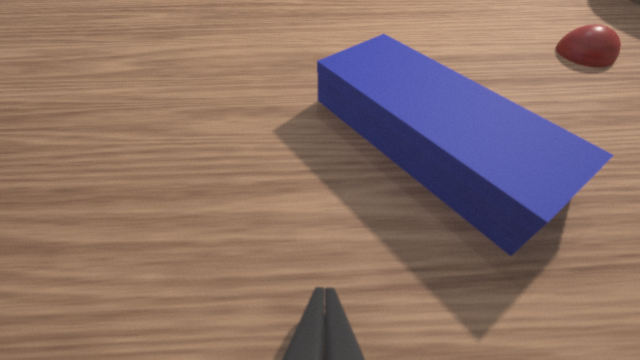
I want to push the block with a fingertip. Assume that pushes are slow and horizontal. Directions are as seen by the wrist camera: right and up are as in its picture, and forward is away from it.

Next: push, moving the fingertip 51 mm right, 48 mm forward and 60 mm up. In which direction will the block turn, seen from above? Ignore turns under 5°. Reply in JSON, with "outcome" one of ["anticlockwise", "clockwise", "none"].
{"outcome": "none"}
